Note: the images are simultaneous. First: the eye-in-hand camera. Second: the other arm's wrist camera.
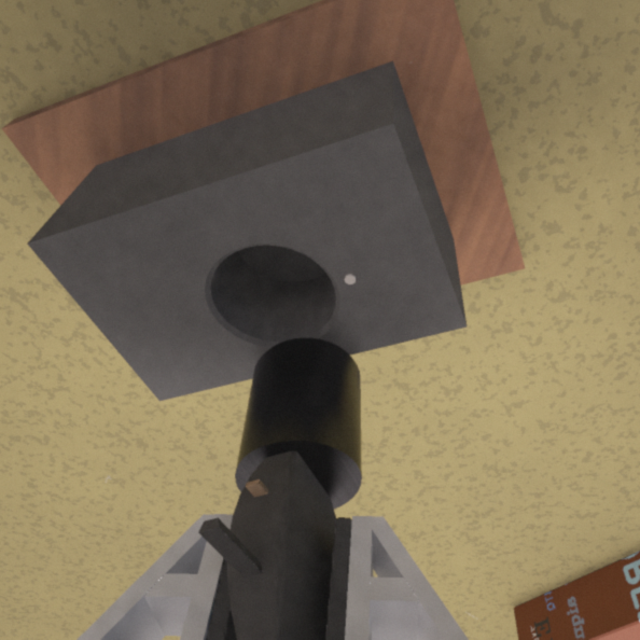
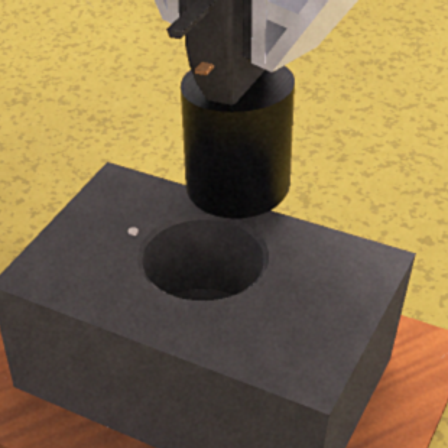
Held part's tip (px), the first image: (307, 374)
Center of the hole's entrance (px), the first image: (272, 299)
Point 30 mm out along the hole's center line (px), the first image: (238, 436)
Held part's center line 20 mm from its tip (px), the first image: (300, 465)
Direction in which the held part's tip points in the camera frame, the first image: [-0.03, -0.58, 0.81]
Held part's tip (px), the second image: (237, 188)
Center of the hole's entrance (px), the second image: (202, 255)
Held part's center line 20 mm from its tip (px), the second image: (237, 96)
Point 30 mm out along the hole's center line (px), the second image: (203, 116)
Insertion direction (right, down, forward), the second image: [0.06, 0.67, 0.74]
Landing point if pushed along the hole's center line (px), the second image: (236, 206)
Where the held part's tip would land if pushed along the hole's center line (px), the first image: (310, 357)

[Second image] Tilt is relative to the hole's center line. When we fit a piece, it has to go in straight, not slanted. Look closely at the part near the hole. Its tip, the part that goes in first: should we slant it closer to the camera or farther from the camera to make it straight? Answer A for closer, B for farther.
B

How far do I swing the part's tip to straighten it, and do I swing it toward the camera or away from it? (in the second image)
2°, away from the camera

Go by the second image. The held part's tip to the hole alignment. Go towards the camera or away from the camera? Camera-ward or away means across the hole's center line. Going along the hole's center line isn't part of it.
Towards

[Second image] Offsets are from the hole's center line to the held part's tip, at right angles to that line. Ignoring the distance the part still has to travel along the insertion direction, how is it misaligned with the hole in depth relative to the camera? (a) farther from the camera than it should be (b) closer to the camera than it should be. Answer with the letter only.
a

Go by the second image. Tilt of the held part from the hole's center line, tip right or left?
Right
